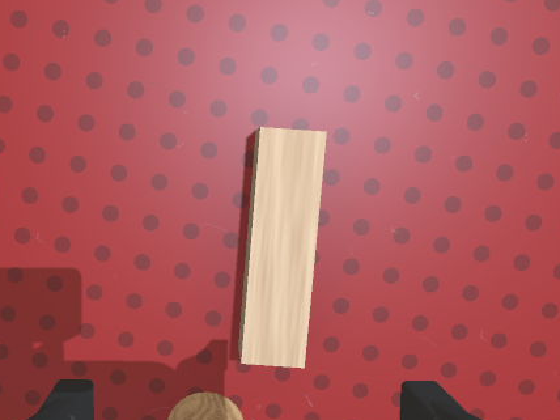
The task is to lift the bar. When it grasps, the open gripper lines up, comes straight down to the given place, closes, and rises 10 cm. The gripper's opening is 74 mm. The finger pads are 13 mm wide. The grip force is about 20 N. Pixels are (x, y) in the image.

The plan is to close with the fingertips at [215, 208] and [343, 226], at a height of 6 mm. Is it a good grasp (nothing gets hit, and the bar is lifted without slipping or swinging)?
Yes
